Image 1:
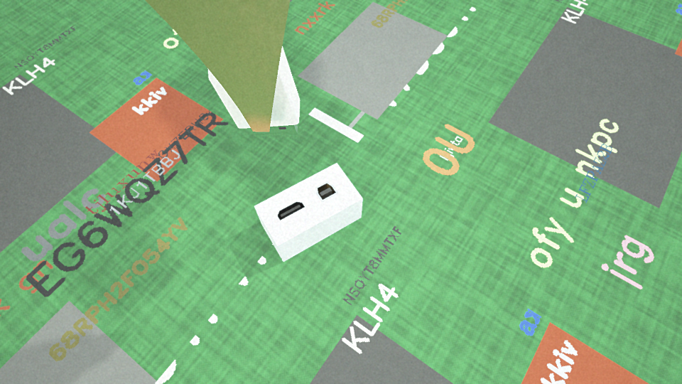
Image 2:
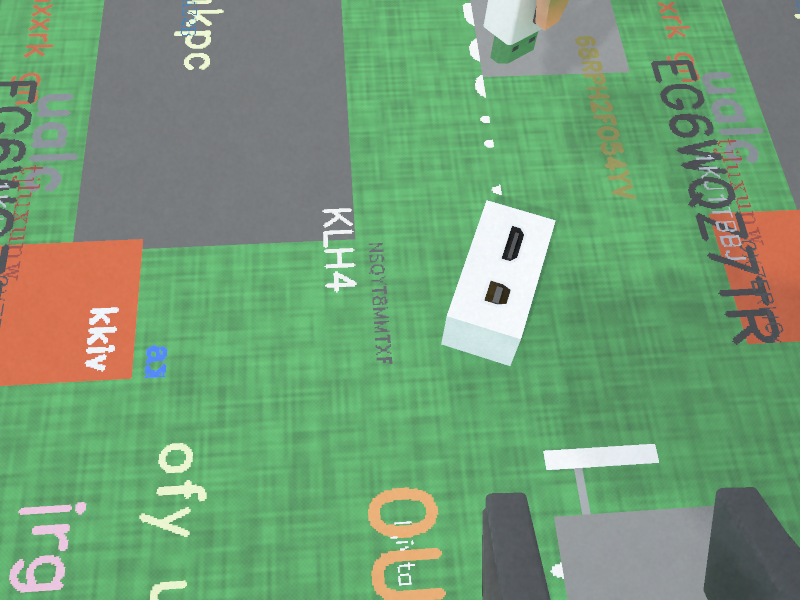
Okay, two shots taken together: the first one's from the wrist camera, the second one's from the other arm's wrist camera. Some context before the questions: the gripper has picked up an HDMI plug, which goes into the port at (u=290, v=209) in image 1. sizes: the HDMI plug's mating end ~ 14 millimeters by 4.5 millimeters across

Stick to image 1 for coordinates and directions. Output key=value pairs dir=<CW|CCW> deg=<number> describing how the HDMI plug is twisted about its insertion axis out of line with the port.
dir=CW deg=32
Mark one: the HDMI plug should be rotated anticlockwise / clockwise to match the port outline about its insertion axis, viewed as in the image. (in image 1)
anticlockwise
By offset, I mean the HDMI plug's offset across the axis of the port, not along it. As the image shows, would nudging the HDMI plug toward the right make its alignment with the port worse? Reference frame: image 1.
Yes
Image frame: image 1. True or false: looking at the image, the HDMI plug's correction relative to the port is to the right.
False
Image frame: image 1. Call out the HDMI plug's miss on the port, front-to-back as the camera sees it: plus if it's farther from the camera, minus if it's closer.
-14.5 mm
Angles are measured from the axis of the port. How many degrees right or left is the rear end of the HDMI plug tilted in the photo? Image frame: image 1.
7° left.
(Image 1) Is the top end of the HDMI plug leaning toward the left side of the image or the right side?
Left side
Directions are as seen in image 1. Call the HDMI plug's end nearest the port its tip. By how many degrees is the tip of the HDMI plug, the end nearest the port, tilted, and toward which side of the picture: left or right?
7° to the right
